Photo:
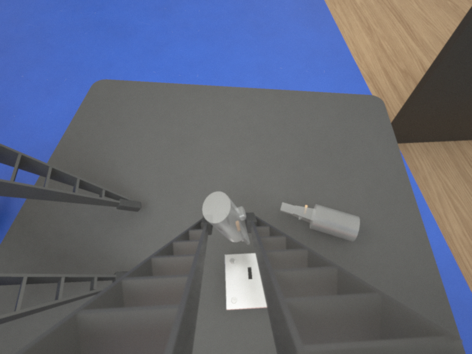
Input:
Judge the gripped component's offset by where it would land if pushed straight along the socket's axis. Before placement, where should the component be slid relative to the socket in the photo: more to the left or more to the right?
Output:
It should be slid more to the right.

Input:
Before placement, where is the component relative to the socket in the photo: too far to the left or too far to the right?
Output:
It's too far to the left.

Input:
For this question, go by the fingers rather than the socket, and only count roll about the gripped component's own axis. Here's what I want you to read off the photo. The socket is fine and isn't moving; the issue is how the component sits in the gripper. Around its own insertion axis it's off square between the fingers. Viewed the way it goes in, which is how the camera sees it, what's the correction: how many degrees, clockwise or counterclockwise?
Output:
10 degrees clockwise

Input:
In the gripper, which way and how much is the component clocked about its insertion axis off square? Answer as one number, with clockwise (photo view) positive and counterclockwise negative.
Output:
-10°

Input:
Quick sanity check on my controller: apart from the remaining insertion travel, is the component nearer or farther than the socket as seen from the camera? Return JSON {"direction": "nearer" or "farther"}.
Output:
{"direction": "farther"}

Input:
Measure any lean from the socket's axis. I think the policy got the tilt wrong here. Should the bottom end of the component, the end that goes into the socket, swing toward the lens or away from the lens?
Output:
toward

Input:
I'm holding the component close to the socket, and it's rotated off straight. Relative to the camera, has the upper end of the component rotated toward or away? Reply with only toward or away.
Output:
toward

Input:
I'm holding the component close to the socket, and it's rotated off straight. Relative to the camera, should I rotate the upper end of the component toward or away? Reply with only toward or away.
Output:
away

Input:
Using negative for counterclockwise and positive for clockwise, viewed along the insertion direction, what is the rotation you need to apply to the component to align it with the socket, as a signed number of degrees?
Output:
+10°

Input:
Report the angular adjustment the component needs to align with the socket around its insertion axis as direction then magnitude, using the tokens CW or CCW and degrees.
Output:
CW 10

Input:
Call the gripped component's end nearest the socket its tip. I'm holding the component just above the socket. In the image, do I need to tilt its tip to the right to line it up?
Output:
No
